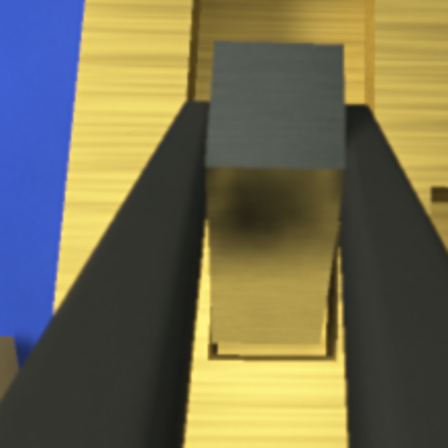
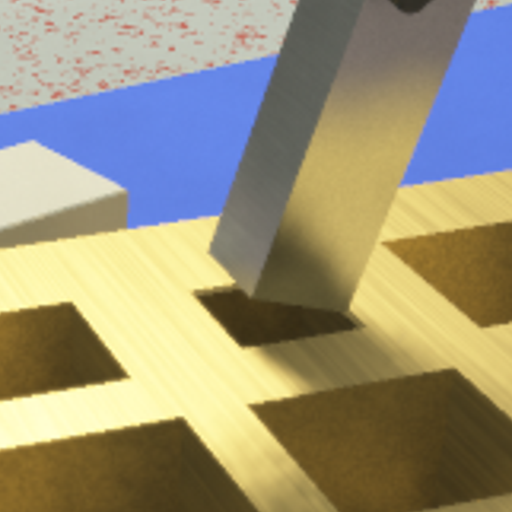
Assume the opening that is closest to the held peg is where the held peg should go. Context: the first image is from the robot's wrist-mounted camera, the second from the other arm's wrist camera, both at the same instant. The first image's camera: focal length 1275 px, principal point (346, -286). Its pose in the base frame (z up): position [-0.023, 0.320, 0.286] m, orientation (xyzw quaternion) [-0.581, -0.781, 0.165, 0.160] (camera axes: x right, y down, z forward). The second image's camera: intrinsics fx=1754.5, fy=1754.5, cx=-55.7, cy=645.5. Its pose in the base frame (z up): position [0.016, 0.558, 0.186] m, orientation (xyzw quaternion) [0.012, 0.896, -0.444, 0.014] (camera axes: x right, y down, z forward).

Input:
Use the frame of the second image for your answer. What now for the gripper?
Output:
Swing the held peg's tail end 16 degrees left and 8 degrees towards the camera, pivoting on its leading end. Shift the held peg 1.0 mm towards the camera. Then push it straight in.
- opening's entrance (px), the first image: (274, 290)
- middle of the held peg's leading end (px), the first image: (267, 288)
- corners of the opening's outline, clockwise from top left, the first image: (218, 225), (334, 227), (332, 356), (212, 355)
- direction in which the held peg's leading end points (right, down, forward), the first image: [-0.06, 0.69, 0.72]
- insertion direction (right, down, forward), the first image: [-0.06, 0.44, 0.89]
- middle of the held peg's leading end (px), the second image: (276, 282)
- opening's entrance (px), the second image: (276, 308)
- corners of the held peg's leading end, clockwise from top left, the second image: (207, 252), (299, 266), (347, 312), (251, 298)
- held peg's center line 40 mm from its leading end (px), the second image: (380, 11)
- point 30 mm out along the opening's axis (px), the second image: (293, 111)
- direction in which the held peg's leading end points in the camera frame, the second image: [-0.26, 0.81, 0.52]
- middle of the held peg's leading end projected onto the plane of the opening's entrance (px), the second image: (274, 305)
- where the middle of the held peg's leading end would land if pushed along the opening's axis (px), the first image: (267, 288)
